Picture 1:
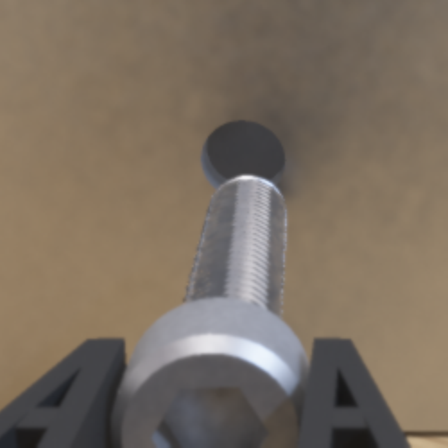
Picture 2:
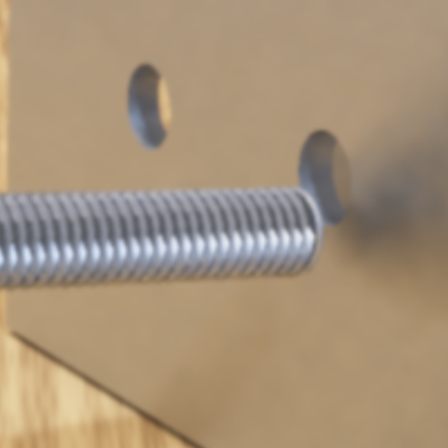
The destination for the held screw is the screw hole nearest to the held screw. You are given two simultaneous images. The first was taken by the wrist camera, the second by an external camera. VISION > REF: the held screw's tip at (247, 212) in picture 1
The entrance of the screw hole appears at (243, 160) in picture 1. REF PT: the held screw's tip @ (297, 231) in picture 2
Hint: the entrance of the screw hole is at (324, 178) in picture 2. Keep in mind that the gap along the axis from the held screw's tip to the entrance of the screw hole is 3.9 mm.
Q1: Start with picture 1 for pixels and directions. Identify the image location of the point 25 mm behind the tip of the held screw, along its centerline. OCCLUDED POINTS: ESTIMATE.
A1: (235, 288)

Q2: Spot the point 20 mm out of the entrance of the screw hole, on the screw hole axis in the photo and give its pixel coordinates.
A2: (219, 228)

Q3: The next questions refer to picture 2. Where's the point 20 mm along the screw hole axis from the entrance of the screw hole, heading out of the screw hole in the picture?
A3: (166, 197)

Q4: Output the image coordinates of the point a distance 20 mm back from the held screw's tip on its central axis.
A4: (145, 236)

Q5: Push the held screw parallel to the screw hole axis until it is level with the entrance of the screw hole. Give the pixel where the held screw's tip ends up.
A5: (327, 227)

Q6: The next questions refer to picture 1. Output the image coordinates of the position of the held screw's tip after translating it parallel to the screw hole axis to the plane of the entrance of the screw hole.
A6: (251, 199)

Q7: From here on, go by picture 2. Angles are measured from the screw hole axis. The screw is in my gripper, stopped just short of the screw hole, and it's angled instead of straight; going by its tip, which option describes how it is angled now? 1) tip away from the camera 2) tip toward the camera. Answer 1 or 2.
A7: 1

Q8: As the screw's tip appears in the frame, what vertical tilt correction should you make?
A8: Tip tilted up

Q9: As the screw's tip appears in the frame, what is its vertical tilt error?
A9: Tip tilted down

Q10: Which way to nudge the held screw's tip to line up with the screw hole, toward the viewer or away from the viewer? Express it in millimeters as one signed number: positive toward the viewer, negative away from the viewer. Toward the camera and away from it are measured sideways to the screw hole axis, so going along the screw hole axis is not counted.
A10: 0.8

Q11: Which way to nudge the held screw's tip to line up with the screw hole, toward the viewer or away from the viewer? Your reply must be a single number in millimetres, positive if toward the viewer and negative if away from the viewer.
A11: 0.8

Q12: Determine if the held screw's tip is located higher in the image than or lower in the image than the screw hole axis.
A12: lower

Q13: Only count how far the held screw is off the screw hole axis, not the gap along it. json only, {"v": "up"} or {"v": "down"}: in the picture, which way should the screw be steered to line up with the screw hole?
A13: {"v": "up"}

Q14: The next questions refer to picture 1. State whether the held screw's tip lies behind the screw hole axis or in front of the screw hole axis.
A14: behind

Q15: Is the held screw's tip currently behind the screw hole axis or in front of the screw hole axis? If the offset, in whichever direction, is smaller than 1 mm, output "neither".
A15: behind
